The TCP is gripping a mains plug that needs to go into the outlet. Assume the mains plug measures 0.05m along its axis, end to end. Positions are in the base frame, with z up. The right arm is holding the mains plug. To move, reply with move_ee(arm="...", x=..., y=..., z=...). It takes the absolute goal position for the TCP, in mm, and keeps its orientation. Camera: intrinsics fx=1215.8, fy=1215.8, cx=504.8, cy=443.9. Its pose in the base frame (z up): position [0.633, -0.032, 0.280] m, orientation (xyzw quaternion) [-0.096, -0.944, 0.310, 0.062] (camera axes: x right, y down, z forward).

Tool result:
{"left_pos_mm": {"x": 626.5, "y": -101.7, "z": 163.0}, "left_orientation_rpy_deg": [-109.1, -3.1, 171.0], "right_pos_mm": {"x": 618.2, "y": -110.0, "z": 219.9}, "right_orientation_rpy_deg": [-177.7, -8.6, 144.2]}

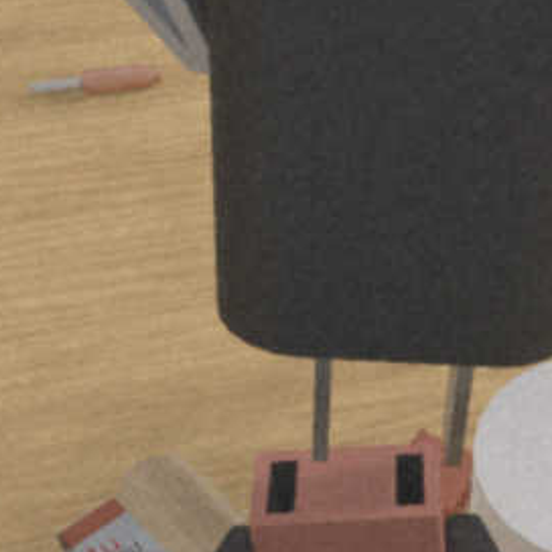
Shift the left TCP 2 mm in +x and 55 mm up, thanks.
move_ee(arm="left", x=628.5, y=-101.7, z=218.0)
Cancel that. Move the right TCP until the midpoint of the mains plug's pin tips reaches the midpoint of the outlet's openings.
move_ee(arm="right", x=622.4, y=-109.5, z=215.3)
